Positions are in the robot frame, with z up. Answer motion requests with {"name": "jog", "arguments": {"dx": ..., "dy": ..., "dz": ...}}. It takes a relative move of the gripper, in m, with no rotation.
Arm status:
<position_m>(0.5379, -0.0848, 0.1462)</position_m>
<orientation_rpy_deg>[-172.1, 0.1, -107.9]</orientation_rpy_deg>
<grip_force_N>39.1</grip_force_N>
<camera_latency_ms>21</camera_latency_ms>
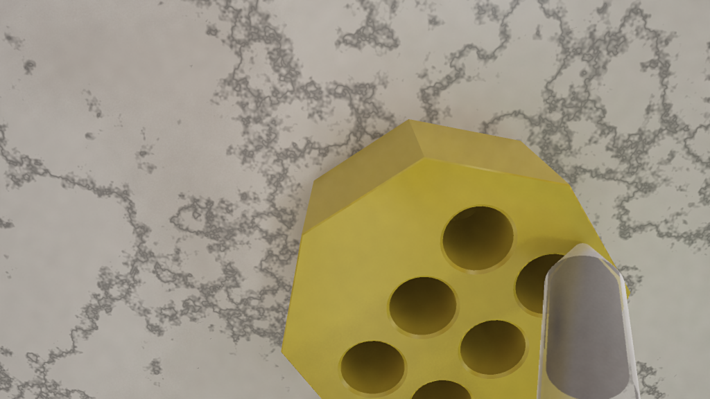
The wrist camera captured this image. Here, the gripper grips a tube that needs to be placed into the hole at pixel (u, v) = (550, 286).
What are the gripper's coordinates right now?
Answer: (0.5379, -0.0848, 0.1462)
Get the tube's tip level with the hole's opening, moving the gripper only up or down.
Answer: {"name": "jog", "arguments": {"dx": 0.0000, "dy": 0.0000, "dz": -0.0025}}
